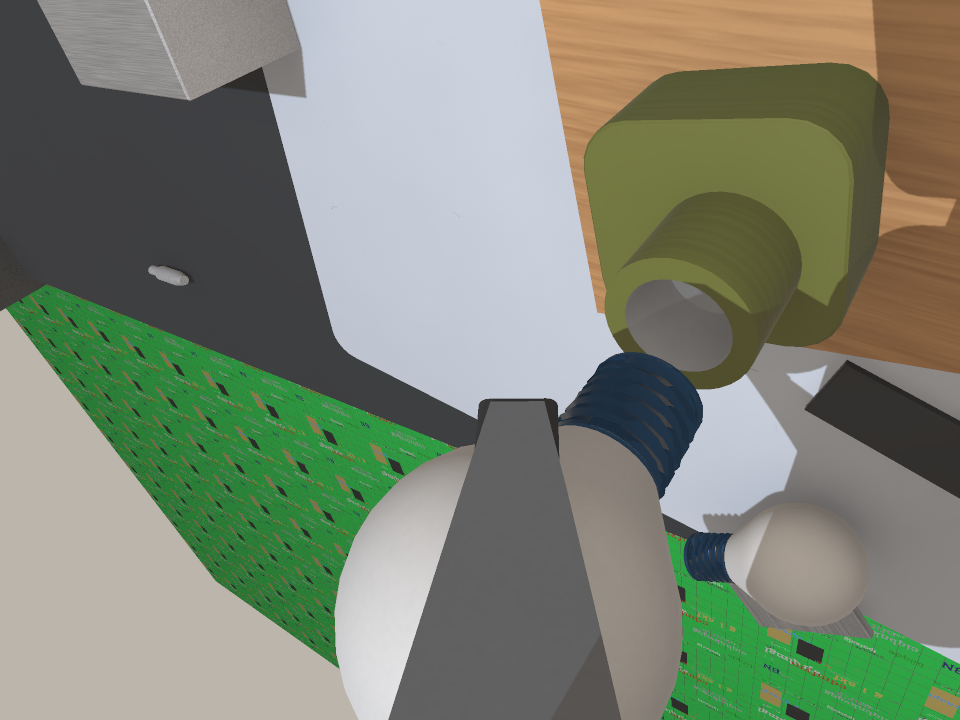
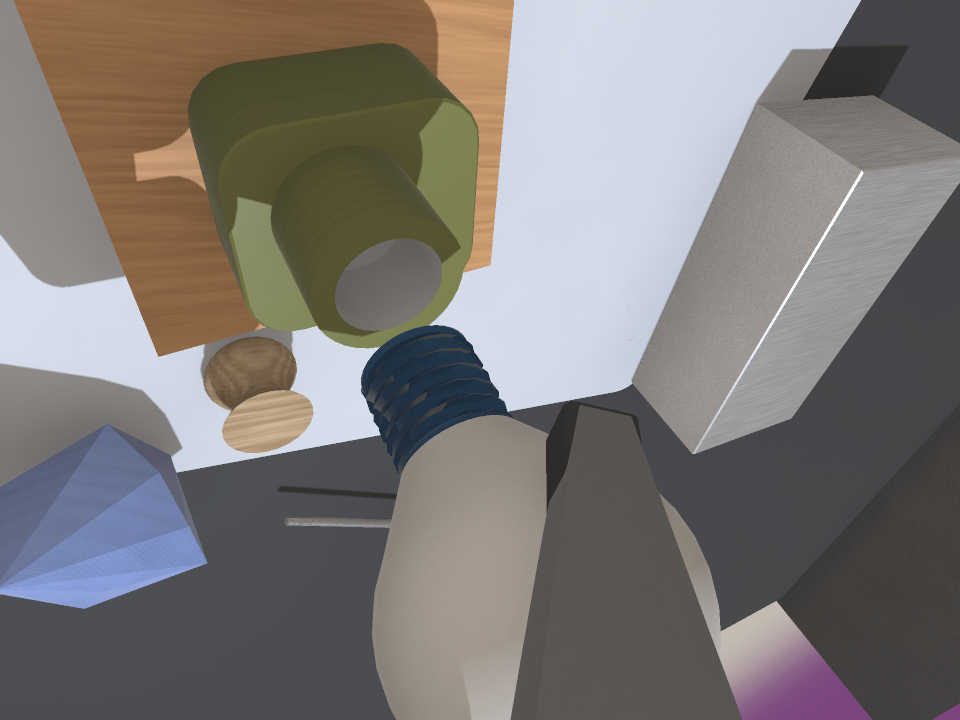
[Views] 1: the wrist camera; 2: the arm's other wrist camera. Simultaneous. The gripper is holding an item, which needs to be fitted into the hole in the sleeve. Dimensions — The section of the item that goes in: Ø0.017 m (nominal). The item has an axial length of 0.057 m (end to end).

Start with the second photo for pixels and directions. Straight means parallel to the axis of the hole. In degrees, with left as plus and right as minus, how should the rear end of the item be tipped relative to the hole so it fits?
-3°

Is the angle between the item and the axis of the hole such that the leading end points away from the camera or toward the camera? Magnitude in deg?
Toward, 1°

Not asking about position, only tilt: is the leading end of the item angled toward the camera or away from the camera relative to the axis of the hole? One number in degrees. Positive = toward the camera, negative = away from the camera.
1

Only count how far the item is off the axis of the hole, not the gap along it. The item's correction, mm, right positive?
3 mm

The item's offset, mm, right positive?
-3 mm
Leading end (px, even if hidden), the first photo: [648, 396]
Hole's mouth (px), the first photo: [676, 327]
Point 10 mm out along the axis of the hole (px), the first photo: [649, 364]
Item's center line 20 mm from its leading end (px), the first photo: [585, 492]
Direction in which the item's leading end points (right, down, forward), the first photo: [0.55, -0.57, 0.61]
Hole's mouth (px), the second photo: [390, 286]
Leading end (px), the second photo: [415, 365]
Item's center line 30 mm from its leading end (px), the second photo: [508, 546]
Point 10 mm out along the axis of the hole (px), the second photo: [415, 327]
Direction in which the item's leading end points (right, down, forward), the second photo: [-0.42, -0.70, 0.58]
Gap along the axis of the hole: 17 mm
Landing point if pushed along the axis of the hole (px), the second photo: [372, 292]
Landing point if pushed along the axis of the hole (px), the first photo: [694, 329]

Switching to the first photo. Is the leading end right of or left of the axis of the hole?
Right

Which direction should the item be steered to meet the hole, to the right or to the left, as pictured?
It should be steered to the left.

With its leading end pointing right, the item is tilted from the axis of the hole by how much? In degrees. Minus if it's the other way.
-1
